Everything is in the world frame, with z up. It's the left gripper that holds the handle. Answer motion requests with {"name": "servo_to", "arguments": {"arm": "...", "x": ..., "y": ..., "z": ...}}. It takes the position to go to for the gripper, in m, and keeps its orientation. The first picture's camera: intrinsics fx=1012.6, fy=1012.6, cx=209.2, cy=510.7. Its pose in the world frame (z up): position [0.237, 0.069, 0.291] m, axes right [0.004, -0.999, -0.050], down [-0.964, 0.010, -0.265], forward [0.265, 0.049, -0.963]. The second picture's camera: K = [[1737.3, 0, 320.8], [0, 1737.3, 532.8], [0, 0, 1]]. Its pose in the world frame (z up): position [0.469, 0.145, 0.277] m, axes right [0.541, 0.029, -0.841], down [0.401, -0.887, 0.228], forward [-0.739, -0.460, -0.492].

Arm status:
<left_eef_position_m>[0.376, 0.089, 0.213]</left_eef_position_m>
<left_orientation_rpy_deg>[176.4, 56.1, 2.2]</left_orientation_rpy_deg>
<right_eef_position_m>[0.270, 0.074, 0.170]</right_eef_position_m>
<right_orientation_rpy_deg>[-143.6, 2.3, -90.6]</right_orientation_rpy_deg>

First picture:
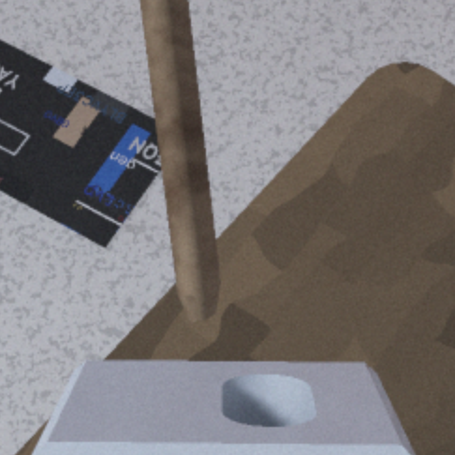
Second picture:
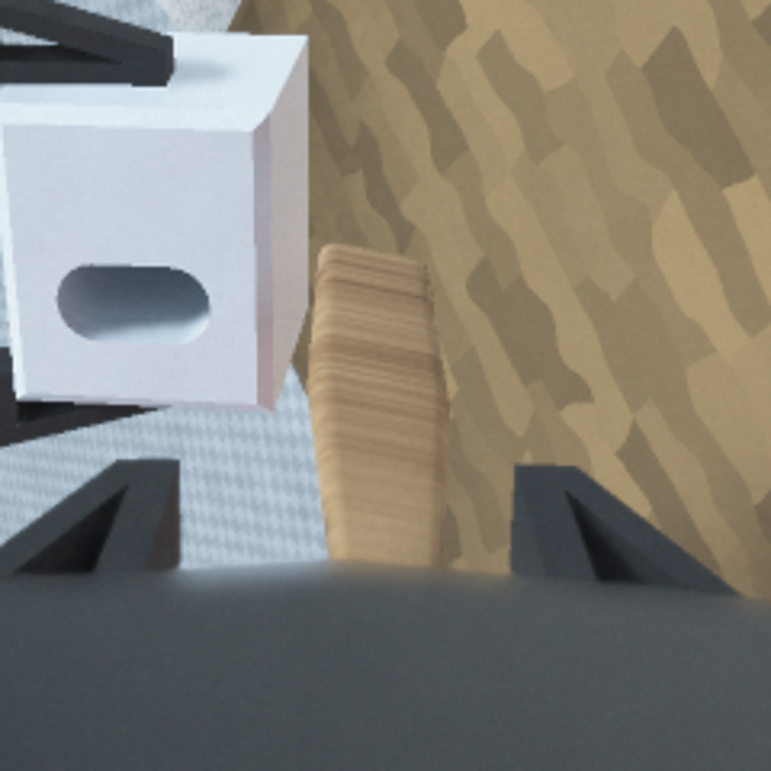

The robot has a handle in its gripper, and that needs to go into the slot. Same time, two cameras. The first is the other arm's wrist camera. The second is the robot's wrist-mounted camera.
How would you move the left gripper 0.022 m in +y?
{"name": "servo_to", "arguments": {"arm": "left", "x": 0.376, "y": 0.111, "z": 0.213}}

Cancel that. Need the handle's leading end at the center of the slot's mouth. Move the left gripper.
{"name": "servo_to", "arguments": {"arm": "left", "x": 0.355, "y": 0.080, "z": 0.235}}
